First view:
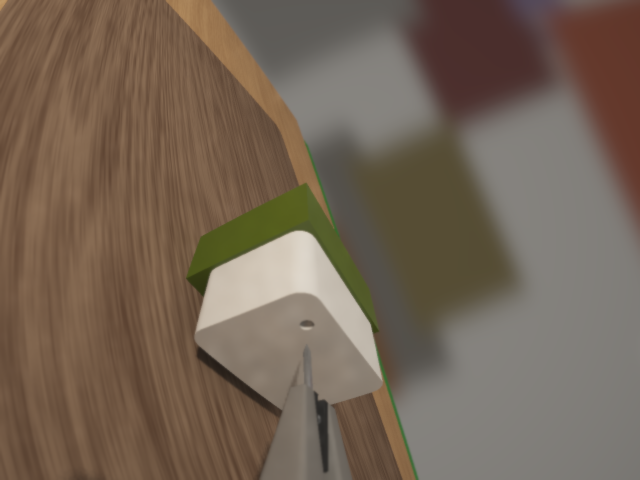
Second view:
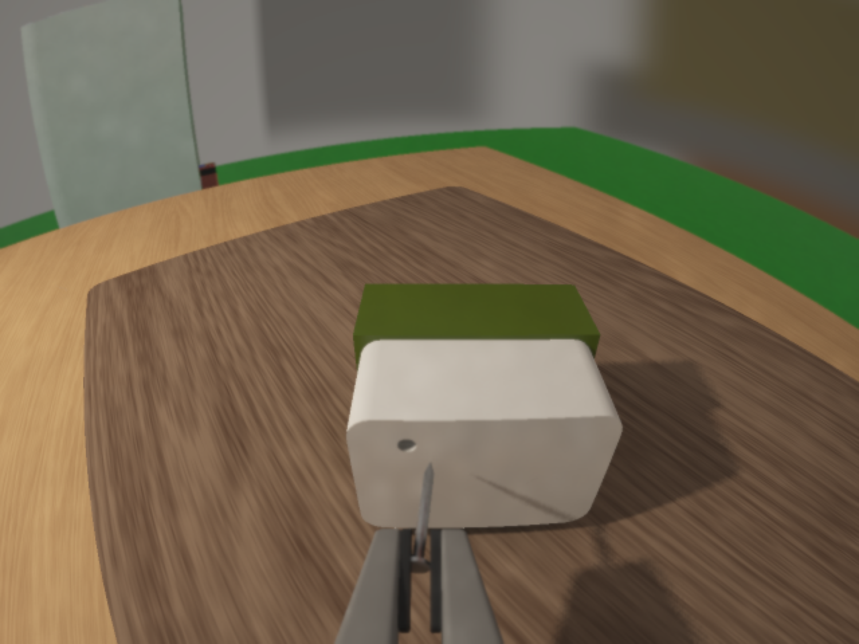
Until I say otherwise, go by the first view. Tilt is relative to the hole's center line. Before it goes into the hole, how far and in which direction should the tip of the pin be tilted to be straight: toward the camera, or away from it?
6° toward the camera

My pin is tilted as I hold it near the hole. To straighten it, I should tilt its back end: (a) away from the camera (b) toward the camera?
a

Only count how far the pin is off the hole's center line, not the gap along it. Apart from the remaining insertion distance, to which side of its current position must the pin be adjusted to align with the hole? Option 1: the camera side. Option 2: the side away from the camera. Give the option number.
1

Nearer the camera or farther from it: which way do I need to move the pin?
Nearer the camera.
